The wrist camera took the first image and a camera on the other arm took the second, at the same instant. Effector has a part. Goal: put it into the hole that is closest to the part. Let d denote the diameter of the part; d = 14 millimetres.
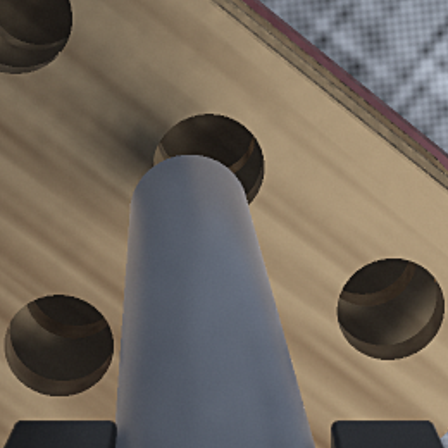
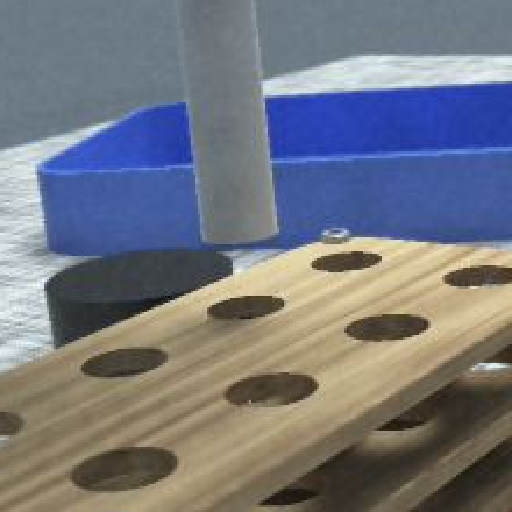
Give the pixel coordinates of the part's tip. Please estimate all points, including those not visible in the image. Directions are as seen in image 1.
[188, 211]

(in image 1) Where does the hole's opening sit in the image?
[208, 168]

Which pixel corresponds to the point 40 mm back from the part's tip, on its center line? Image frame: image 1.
[207, 397]

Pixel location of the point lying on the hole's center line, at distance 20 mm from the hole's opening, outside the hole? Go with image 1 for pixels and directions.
[212, 223]

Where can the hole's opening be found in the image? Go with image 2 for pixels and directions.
[246, 307]

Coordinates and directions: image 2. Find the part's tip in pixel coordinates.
[240, 235]

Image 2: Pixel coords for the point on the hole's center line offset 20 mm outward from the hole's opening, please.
[234, 204]

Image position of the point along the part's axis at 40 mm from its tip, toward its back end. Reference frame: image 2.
[216, 16]

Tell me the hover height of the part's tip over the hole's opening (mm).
14.6 mm

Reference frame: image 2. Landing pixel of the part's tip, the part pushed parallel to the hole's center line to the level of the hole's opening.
[248, 310]

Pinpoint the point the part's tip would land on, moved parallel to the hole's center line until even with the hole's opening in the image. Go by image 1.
[189, 172]

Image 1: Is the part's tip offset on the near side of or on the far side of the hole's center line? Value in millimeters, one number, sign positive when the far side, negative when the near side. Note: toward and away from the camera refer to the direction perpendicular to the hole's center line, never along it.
0.5

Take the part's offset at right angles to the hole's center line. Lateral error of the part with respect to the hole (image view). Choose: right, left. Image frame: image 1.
Left

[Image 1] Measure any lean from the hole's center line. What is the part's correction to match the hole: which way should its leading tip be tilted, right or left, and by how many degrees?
Right, 2 degrees

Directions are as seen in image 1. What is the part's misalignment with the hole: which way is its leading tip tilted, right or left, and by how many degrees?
Left, 2 degrees
